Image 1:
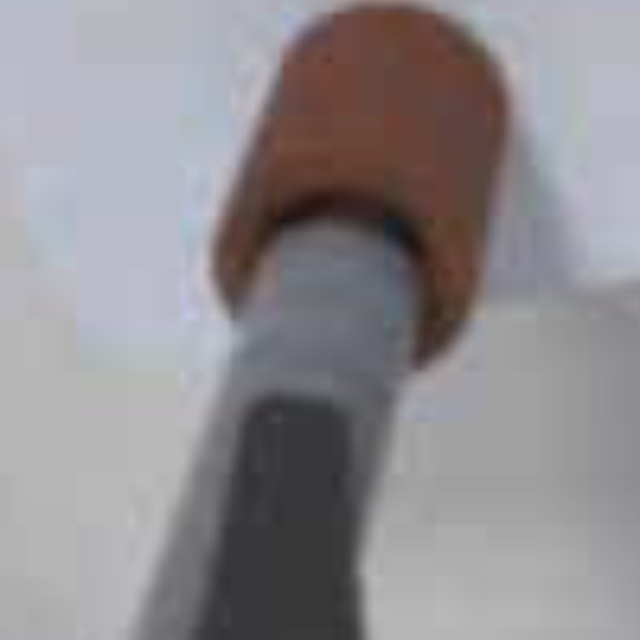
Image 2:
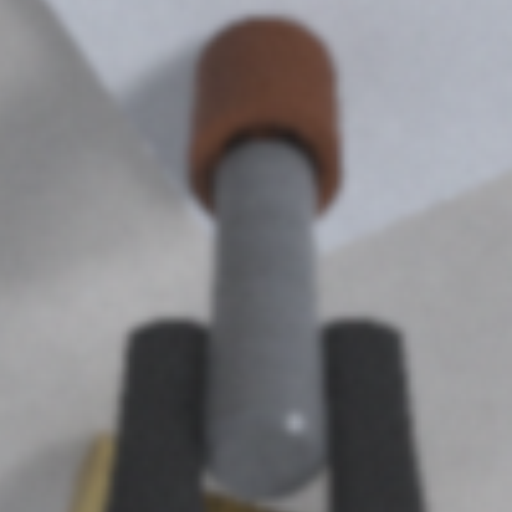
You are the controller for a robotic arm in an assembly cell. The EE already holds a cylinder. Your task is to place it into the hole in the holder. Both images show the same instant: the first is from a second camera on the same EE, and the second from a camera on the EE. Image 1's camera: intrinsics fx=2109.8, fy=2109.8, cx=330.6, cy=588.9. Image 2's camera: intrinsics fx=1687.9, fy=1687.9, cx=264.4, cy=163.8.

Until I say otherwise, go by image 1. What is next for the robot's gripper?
It's lined up and straight, so slide it straight in.
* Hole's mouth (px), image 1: (343, 276)
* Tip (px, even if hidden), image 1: (340, 289)
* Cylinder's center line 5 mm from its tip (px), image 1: (323, 348)
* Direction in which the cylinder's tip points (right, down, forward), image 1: [0.17, -0.66, 0.73]
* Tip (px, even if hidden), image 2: (264, 180)
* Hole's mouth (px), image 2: (265, 173)
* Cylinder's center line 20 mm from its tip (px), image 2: (264, 326)
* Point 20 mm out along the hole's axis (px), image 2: (265, 317)
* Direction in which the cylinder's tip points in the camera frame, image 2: [0.00, -0.53, 0.85]
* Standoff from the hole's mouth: 1.1 mm
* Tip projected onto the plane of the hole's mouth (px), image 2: (264, 173)
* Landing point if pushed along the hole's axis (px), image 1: (343, 277)

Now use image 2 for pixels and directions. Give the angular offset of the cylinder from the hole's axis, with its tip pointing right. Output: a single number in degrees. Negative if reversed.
0
